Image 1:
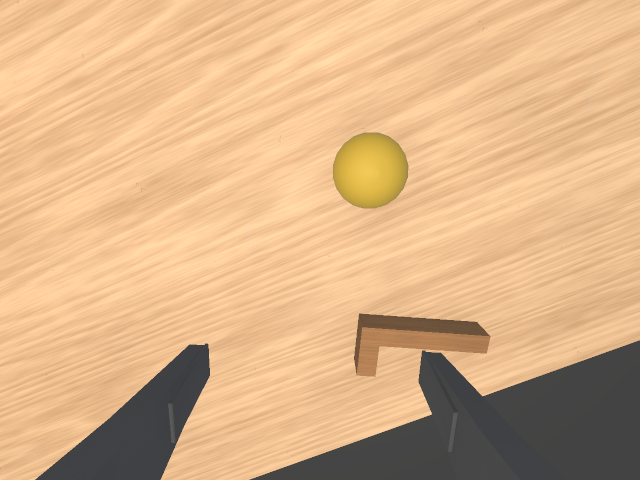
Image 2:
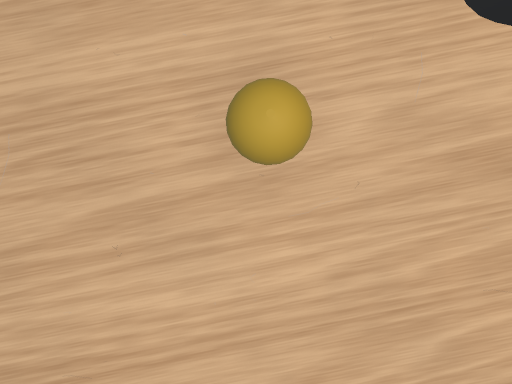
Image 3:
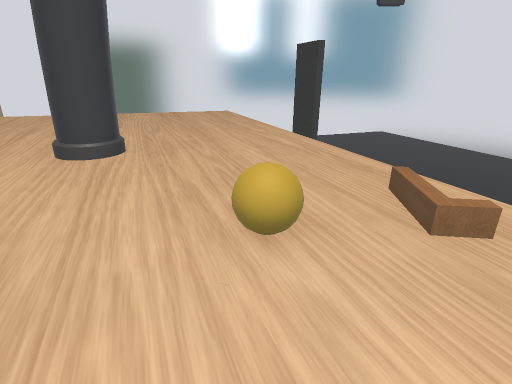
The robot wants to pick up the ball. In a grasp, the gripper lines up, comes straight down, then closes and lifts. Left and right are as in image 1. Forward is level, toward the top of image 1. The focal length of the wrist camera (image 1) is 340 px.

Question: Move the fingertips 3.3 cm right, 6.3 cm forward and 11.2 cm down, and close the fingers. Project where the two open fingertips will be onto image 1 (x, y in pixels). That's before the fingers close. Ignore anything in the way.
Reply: (307, 173) and (429, 177)

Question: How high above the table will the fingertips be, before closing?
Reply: 2.9 cm

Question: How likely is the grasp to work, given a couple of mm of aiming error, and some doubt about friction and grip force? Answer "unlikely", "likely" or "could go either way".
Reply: likely

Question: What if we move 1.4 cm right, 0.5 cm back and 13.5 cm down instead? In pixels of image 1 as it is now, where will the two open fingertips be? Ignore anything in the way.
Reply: (285, 262) and (388, 266)

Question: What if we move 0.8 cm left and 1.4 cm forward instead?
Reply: (184, 324) and (399, 331)

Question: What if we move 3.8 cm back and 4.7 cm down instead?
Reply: (242, 371) and (390, 376)

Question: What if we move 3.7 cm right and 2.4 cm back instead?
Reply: (308, 413) and (510, 419)
